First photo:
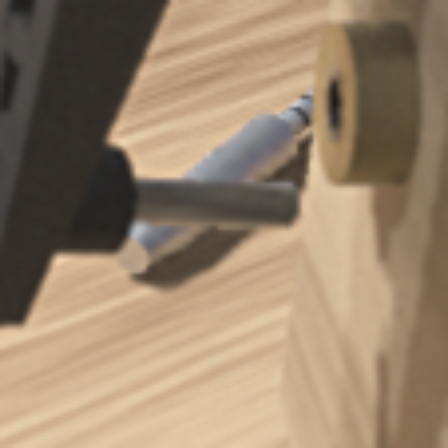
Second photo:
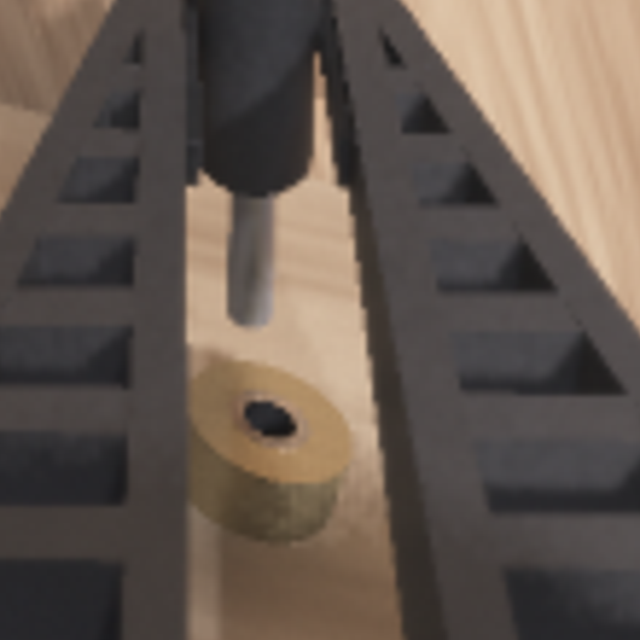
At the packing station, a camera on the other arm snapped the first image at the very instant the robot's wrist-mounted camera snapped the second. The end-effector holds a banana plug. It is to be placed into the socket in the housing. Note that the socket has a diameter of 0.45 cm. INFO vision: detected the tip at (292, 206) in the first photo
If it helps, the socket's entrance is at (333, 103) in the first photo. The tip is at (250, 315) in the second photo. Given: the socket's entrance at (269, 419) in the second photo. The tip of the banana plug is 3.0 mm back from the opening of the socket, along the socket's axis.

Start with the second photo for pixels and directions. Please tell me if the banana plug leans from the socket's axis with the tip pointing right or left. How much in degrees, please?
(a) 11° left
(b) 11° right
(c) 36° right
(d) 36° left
b

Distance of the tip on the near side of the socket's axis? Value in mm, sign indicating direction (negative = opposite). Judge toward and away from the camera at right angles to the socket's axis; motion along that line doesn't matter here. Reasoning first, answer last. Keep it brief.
The second photo: tip at (250, 315), socket at (269, 419)
The first photo: tip at (292, 206), socket at (333, 103)
Let g be the gap along the axis, d the offset away from the second photo's camera, and s the offset to the right in the second photo
s ≈ -4.2 mm
In the second photo it looks 7.1 mm out along the axis: 0.82 g + 0.58 d + 0.01 s = 7.1
In the first photo it looks 8.8 mm across the axis (down is positive): 0.72 d - 0.7 s = 8.8
Solving: g = 3.0 mm, d = 8.1 mm
Final answer: -8.1

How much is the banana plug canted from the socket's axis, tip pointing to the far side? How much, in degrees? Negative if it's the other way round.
16

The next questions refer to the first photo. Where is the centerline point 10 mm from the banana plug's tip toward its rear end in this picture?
(192, 202)

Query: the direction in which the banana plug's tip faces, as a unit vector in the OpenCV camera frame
[0.91, 0.02, 0.41]

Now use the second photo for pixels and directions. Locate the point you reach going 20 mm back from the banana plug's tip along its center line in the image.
(255, 135)

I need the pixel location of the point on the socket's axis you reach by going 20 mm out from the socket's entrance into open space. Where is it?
(340, 208)

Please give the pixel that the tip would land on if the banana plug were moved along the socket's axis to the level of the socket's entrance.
(240, 344)

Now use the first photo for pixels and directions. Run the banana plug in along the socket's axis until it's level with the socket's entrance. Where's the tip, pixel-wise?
(326, 205)

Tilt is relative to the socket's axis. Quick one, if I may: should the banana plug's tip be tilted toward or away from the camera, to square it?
Toward

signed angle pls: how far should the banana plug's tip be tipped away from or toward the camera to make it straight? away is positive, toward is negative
-19°
